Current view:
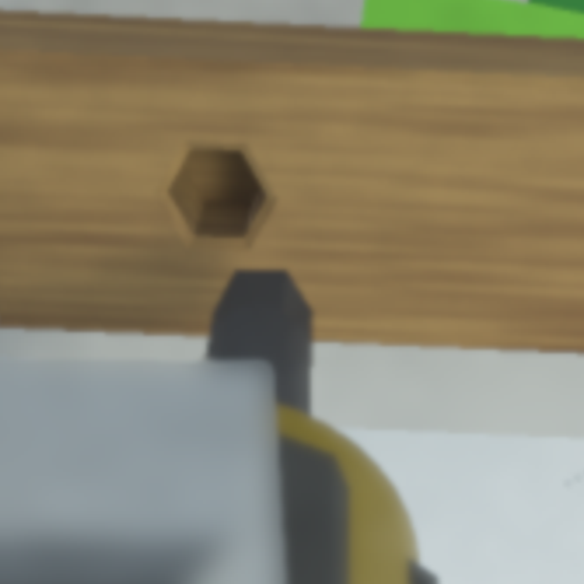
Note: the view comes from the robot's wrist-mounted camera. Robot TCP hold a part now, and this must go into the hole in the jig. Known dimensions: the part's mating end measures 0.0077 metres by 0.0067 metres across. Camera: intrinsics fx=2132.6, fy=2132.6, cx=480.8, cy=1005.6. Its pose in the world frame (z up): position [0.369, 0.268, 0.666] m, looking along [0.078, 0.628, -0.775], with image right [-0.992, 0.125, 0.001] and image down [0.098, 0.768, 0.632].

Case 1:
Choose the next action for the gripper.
Tilt the part's rear end 2° left and 3° away from the camera, pivoting on its tip. Move the part 6 mm left and 2 mm towards the camera. Then push it straight in.
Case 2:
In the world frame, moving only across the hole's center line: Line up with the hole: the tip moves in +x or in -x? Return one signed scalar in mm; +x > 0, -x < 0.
4
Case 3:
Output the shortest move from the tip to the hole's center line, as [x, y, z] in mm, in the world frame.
[4.0, -4.6, 0.0]
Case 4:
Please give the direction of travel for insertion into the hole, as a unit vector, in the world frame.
[0.00, 0.00, -1.00]
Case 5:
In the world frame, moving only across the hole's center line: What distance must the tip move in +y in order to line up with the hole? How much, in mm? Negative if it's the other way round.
-5
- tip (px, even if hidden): (263, 310)
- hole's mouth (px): (216, 197)
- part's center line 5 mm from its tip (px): (261, 333)
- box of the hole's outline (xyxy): [168, 151, 263, 241]
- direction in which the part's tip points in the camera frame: [-0.05, -0.60, 0.80]
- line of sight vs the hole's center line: 20°
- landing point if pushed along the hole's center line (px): (276, 247)
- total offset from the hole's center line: 6 mm
